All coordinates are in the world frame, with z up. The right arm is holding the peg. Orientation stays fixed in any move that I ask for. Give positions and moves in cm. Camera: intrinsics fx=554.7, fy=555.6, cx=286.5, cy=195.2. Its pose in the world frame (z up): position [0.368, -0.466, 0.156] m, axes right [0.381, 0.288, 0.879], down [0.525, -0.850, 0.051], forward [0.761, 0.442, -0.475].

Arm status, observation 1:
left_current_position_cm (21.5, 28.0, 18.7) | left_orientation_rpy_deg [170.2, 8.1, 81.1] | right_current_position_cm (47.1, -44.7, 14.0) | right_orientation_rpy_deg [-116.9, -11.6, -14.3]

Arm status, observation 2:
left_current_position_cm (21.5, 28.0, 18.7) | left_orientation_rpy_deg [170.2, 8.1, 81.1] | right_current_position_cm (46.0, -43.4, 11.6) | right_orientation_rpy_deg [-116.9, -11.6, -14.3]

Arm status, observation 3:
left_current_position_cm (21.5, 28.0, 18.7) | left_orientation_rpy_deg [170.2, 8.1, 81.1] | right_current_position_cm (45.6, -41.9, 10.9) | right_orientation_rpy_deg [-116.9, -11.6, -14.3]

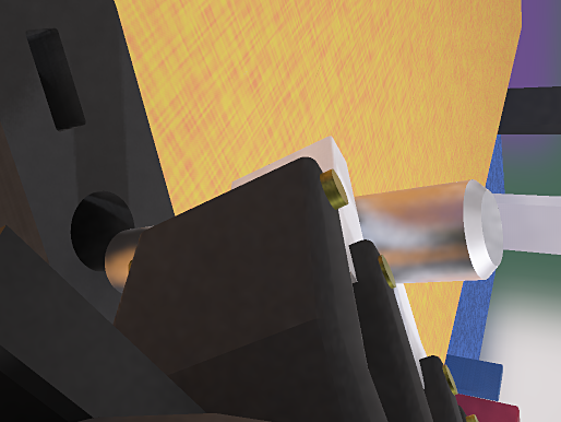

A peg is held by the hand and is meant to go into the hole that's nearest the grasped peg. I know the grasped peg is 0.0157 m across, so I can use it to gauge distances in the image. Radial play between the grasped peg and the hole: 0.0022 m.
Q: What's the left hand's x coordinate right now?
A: 21.5 cm
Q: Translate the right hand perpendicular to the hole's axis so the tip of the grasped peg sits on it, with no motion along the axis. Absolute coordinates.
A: (45.2, -41.2, 10.8)
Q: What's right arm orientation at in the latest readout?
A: [-116.9, -11.6, -14.3]
